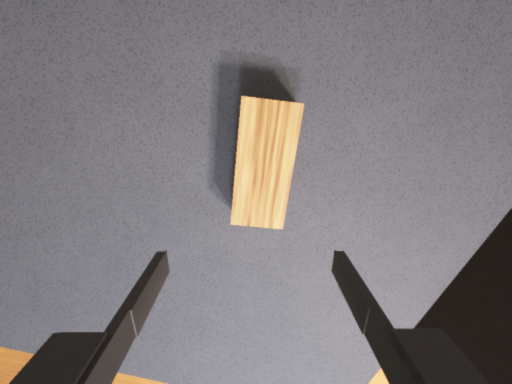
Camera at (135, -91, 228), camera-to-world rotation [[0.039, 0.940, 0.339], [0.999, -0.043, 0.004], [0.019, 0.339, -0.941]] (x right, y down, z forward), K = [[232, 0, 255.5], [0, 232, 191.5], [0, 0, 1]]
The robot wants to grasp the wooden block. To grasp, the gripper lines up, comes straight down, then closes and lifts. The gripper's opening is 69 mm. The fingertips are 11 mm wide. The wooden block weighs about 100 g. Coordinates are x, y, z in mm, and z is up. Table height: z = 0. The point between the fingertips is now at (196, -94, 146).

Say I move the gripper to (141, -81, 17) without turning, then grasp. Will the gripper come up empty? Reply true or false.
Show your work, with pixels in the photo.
Open fingertips: (222, 114) and (302, 115)
Their height above the table: 17 mm
Way in: clear.
The fingers overlap it by 12 mm from their tips.
Width at the pads: 50 mm
Once gripped, the pads press on it head-on.
Weight: about 100 g
Center of mass: (263, 165), 46 mm horizontally from the middle of where it's gripped
The pads can hold that.
Answer: false
